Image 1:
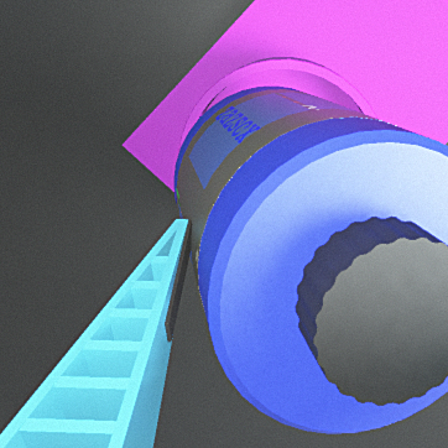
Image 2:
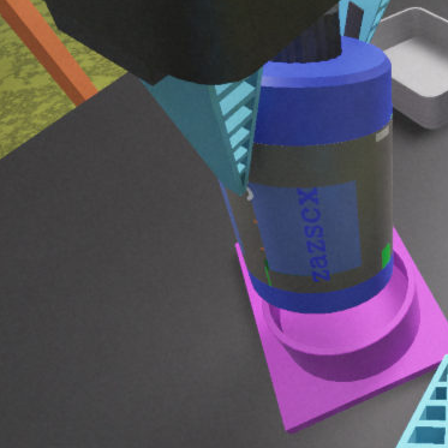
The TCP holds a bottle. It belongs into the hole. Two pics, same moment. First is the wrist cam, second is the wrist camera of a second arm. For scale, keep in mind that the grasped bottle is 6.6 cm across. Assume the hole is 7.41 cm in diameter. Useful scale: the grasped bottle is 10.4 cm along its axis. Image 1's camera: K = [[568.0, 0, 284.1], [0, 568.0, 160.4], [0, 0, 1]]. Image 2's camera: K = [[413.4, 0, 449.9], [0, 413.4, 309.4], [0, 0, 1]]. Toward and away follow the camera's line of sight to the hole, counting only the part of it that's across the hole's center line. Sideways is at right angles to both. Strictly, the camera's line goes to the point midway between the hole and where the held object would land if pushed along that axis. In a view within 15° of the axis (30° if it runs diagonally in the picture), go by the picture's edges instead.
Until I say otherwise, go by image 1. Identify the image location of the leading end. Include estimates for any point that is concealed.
[268, 179]

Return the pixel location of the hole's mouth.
[282, 165]

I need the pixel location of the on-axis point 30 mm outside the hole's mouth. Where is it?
[281, 184]

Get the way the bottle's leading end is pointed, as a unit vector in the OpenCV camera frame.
[-0.26, -0.22, 0.94]

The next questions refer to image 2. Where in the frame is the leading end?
[324, 269]

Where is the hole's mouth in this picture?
[339, 286]

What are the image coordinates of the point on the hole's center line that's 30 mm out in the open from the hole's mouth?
[323, 249]

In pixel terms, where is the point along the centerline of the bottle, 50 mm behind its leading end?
[309, 171]

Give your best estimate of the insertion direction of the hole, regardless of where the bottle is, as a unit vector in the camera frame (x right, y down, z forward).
[0.02, 0.54, 0.84]

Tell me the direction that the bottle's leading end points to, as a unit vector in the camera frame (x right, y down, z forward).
[-0.09, 0.72, 0.68]

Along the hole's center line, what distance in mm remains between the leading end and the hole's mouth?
20.2 mm

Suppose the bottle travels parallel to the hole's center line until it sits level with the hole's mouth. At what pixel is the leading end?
[335, 293]

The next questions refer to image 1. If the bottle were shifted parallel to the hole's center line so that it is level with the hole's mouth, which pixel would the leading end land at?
[270, 166]

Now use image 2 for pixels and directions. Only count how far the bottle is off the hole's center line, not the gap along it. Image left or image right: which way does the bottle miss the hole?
Image left

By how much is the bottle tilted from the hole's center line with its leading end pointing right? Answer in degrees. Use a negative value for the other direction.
-12

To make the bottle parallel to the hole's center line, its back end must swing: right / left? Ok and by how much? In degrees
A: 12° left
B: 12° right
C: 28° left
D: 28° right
A

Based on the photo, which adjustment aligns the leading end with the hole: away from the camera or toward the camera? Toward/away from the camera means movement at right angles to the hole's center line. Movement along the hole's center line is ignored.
Away

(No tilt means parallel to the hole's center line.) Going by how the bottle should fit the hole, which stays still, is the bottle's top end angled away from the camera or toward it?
The top end is angled 10 degrees away from the camera.

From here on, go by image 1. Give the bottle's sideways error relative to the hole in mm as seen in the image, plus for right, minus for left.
-4.8 mm

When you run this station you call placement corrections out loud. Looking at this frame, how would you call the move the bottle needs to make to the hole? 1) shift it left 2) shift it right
2
